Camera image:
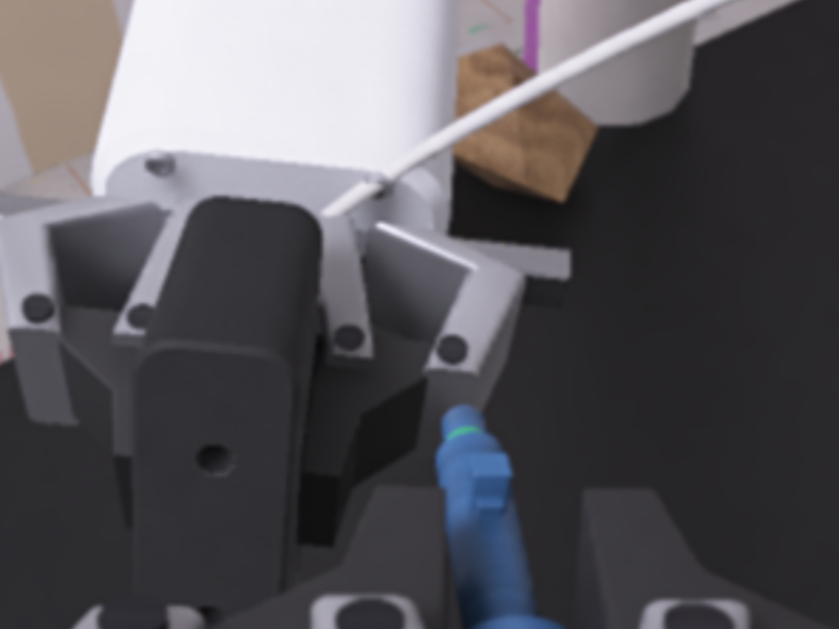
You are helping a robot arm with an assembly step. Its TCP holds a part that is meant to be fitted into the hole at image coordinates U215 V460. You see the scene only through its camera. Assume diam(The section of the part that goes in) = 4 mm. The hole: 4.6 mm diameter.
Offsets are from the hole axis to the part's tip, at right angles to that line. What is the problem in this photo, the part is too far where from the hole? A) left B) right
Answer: B

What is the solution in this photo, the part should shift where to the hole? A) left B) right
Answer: A

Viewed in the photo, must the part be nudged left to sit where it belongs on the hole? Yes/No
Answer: Yes

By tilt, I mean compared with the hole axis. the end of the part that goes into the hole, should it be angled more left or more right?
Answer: right

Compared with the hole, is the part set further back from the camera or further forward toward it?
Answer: Further forward

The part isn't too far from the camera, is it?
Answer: No, it isn't.
